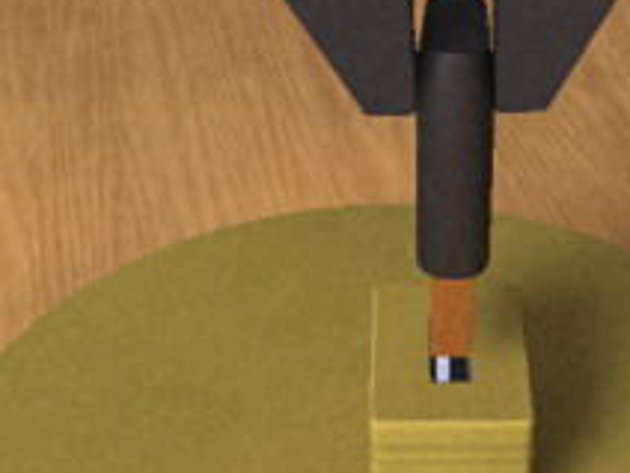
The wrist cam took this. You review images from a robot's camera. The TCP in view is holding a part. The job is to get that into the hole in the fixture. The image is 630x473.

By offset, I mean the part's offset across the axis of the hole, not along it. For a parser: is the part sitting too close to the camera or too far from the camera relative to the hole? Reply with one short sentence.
It is too close to the camera.

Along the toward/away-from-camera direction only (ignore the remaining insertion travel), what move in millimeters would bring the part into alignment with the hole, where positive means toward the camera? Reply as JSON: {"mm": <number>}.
{"mm": -3.9}

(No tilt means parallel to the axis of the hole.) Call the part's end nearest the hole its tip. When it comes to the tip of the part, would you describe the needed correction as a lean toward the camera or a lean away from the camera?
Toward

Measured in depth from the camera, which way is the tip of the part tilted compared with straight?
Away from the camera

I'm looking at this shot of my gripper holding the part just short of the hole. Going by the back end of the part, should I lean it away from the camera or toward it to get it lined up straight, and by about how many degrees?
Away from the camera, 2°
